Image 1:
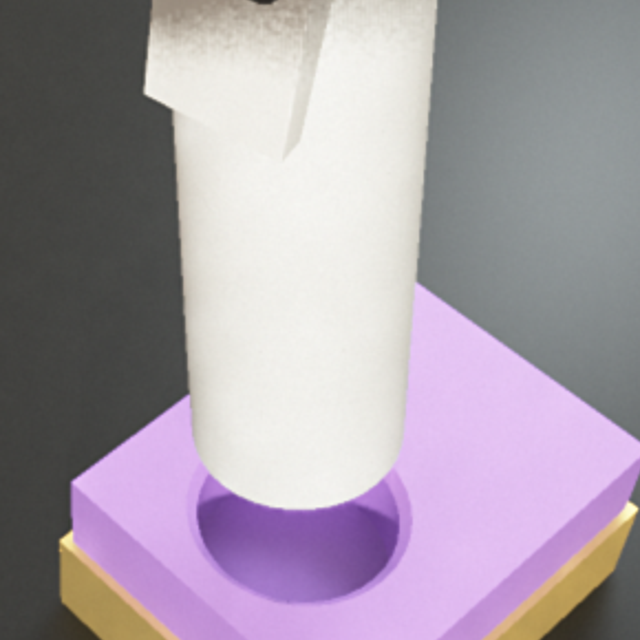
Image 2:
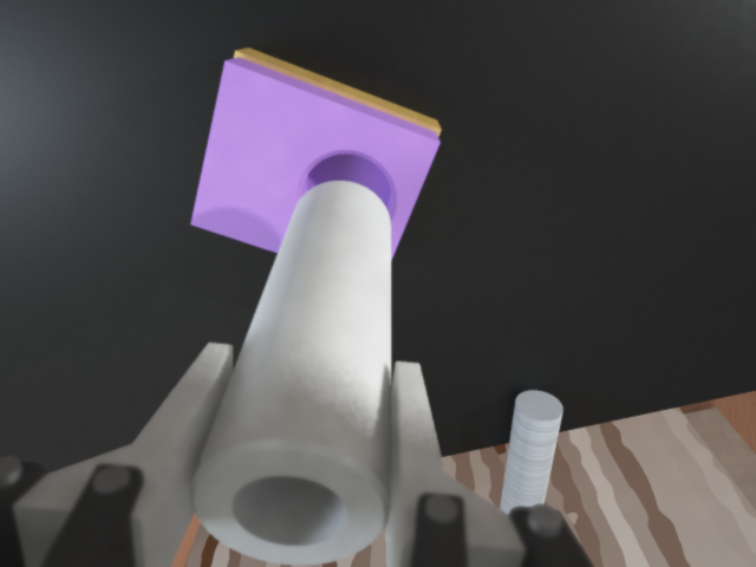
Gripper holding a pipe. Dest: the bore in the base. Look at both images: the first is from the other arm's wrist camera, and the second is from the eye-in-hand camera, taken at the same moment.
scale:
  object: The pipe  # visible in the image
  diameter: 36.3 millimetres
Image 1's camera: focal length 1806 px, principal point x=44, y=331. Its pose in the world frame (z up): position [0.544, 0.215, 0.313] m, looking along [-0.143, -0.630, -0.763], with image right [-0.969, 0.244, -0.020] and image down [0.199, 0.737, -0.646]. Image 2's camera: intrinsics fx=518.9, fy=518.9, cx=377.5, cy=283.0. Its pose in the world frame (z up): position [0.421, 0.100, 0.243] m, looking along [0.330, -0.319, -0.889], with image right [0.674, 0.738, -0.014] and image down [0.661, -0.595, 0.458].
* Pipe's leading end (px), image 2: x=341, y=227
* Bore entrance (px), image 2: x=346, y=200
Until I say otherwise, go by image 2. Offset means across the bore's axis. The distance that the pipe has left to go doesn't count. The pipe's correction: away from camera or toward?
Toward the camera.
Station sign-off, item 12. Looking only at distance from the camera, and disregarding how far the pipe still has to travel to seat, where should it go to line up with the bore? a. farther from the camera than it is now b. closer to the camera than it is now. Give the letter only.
b
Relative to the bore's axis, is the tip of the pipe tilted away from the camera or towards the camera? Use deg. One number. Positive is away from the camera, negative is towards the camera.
-5
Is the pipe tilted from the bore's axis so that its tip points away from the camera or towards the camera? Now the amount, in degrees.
Towards, 5 degrees
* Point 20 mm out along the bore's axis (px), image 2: x=342, y=217
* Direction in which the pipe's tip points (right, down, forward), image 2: [0.02, -0.54, 0.84]
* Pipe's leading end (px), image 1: x=297, y=424
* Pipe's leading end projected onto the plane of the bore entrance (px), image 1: x=286, y=502
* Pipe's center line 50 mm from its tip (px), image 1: x=298, y=213
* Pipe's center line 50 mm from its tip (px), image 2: x=327, y=305
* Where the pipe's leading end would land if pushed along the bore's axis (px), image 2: x=345, y=206
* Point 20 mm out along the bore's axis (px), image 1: x=308, y=443
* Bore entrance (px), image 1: x=298, y=509
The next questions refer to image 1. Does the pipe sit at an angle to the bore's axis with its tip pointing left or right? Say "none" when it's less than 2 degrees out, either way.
Right
